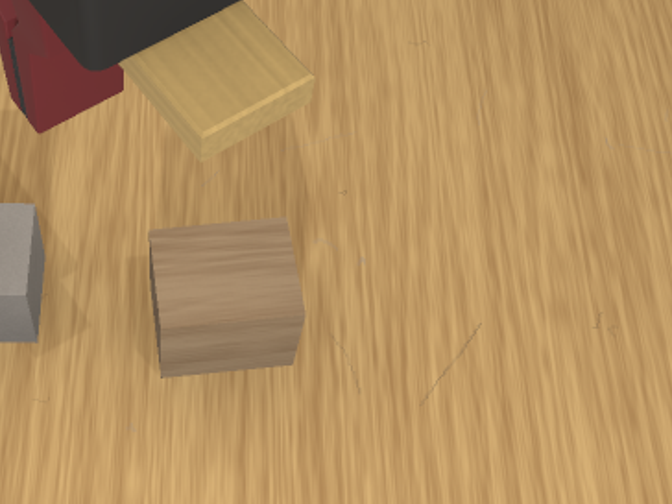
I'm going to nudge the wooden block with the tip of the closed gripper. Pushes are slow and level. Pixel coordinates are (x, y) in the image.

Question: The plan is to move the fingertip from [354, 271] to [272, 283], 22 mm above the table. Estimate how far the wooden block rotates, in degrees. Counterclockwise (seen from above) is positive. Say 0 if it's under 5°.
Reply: 0
